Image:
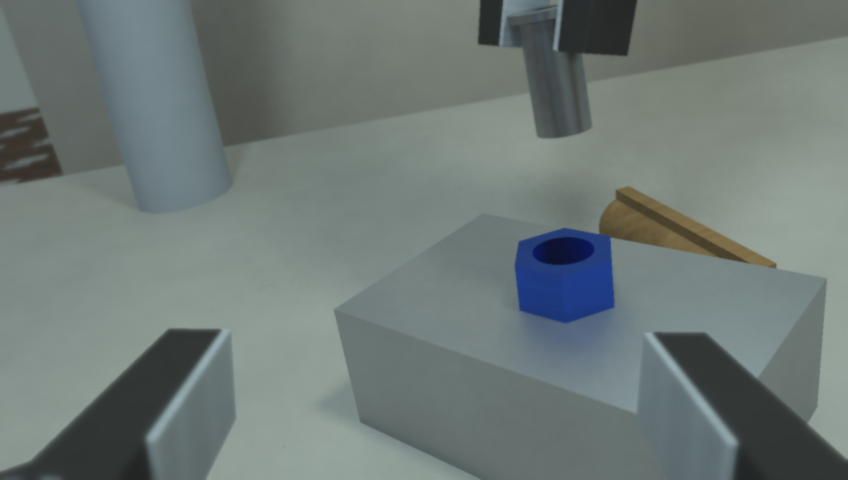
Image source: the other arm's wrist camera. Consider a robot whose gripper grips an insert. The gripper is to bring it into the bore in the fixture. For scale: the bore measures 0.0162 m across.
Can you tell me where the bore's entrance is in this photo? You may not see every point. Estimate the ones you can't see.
[563, 250]
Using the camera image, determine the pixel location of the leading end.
[564, 130]
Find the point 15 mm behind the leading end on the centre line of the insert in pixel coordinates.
[555, 70]
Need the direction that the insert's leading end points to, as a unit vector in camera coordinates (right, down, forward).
[0.21, 0.92, 0.32]
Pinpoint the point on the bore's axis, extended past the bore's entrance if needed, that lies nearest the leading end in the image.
[553, 135]
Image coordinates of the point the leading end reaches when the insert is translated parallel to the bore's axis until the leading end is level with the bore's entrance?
[573, 245]
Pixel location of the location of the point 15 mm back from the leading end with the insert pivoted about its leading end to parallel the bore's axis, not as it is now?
[559, 70]
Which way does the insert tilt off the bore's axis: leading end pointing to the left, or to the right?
Right
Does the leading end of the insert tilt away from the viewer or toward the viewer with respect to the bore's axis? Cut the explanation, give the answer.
Toward
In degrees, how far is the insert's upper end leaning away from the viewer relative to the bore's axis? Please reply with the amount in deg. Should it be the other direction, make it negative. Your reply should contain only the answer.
+4.9
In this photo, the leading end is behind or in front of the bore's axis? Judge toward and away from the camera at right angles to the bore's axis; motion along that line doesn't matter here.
Behind
